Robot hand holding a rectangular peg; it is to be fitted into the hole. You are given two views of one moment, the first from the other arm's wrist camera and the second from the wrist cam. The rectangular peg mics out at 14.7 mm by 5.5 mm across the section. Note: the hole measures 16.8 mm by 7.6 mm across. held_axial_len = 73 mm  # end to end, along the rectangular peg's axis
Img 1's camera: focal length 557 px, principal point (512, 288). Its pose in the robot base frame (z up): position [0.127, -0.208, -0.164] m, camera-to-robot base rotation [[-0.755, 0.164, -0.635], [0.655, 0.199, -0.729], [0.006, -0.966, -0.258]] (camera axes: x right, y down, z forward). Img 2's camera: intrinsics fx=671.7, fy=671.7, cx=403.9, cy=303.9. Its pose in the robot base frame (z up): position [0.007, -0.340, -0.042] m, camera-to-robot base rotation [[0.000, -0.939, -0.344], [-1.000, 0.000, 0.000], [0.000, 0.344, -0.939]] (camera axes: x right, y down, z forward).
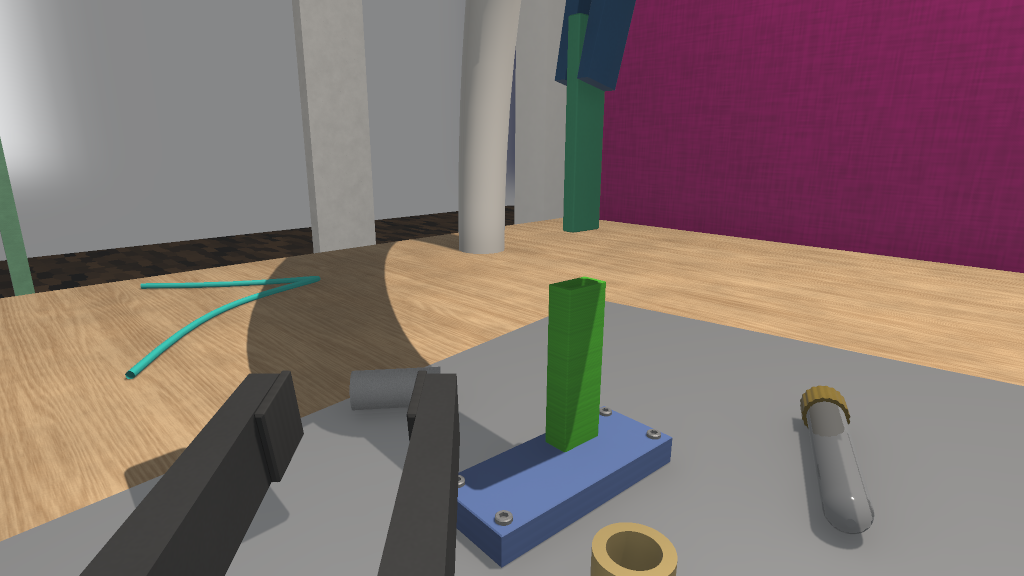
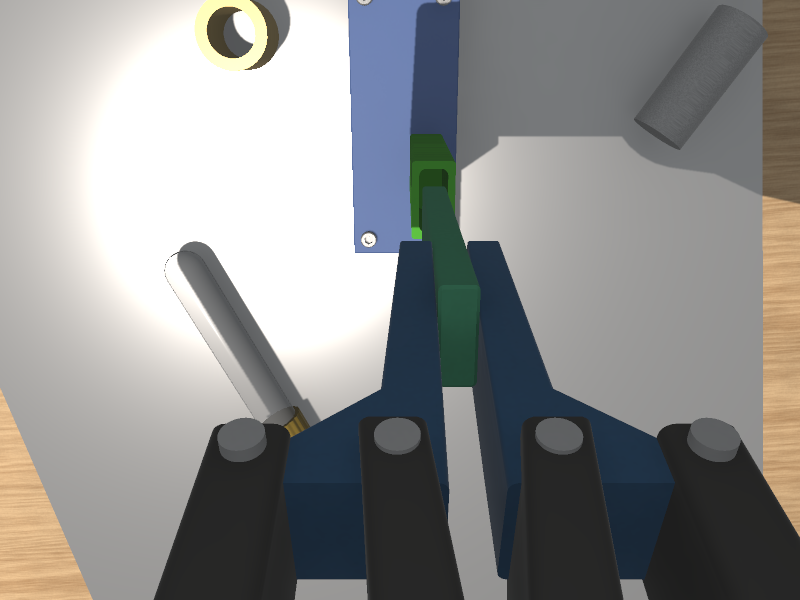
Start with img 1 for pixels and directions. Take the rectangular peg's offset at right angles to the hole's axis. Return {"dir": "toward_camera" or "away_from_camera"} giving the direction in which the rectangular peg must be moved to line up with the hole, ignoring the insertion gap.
{"dir": "away_from_camera"}
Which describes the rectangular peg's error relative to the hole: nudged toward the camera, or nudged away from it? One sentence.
It's nudged toward the camera.
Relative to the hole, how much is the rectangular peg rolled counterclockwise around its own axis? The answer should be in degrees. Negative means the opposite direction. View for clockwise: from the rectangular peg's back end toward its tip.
0.0
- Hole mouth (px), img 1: (577, 283)
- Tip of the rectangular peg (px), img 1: (581, 230)
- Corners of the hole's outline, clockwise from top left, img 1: (555, 284), (585, 277), (599, 281), (570, 288)
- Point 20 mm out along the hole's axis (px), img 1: (579, 231)
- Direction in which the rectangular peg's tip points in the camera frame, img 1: [0.00, 0.97, 0.26]
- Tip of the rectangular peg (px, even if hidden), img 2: (433, 217)
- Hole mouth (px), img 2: (433, 200)
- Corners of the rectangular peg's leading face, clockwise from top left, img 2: (424, 187), (444, 187), (443, 245), (423, 245)
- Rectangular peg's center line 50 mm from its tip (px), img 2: (447, 284)
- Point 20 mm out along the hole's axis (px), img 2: (436, 217)
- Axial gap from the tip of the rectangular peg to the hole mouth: 20.6 mm
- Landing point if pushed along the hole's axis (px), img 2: (430, 200)
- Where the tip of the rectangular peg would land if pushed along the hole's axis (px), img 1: (578, 283)
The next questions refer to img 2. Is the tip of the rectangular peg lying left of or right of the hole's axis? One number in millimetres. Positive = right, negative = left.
-0.7
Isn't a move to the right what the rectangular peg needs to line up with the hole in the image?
Yes
